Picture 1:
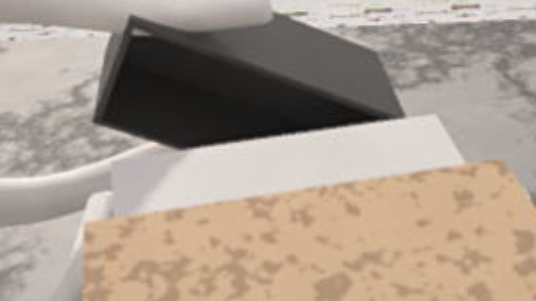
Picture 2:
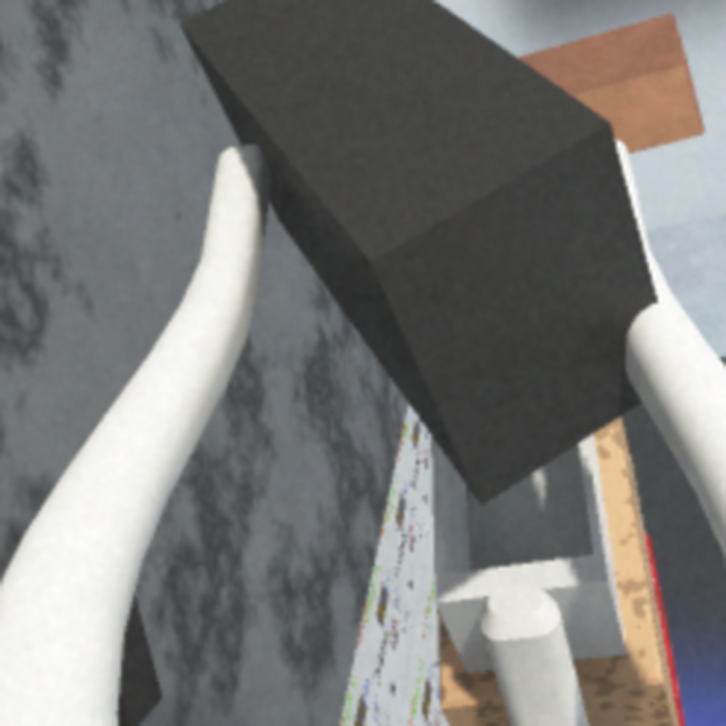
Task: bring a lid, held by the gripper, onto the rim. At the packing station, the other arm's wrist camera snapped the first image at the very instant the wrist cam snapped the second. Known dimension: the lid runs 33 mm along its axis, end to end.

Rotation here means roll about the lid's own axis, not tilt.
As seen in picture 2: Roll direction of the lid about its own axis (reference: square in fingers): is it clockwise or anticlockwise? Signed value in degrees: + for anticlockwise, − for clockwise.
26
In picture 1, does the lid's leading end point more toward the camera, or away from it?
Toward
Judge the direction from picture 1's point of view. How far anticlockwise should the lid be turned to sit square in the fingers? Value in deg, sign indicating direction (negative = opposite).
26
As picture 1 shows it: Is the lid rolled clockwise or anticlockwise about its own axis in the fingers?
Clockwise
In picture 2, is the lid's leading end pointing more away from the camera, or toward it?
Away
